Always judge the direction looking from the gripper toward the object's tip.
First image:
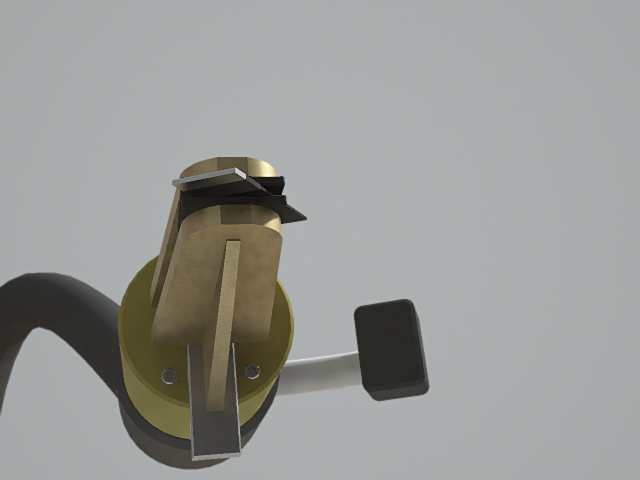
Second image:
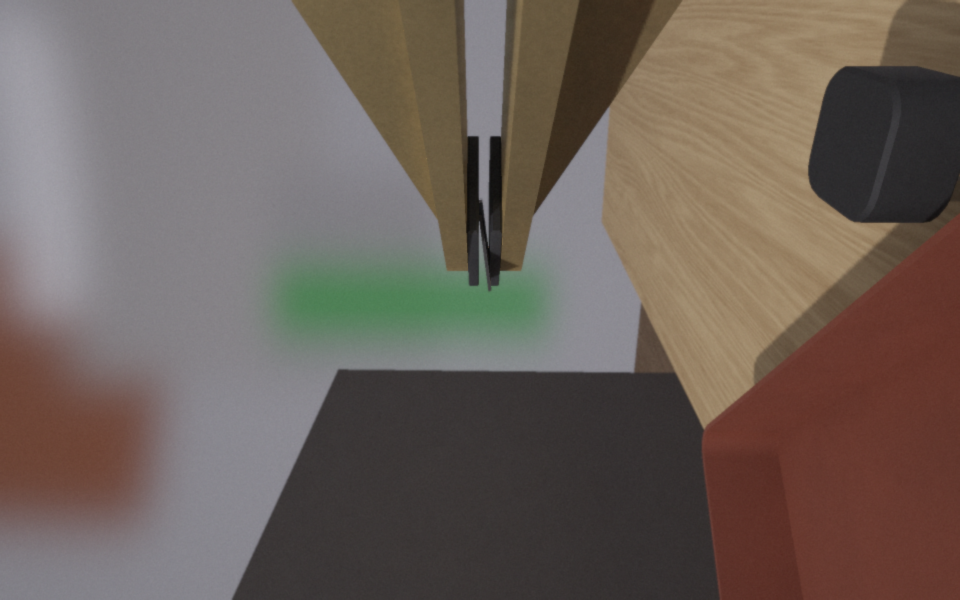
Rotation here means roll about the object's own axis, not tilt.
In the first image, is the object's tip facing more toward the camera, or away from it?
Toward

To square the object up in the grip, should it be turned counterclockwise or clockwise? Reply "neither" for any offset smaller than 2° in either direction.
Clockwise

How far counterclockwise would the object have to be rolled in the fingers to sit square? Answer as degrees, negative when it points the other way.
-7
